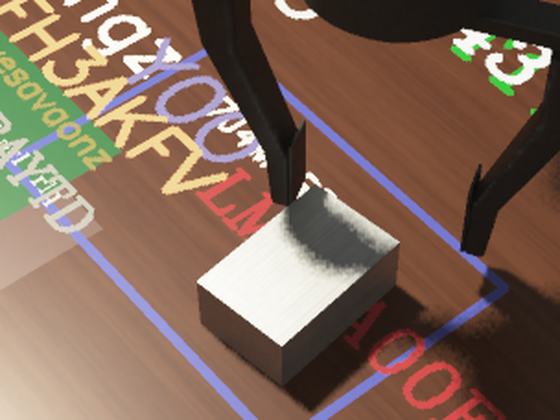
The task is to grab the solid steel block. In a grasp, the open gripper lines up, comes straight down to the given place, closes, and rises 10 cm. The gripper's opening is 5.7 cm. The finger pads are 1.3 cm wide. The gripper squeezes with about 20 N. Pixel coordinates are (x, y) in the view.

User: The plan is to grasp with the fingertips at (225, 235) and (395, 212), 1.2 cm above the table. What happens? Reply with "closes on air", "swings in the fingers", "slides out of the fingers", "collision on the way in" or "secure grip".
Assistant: slides out of the fingers
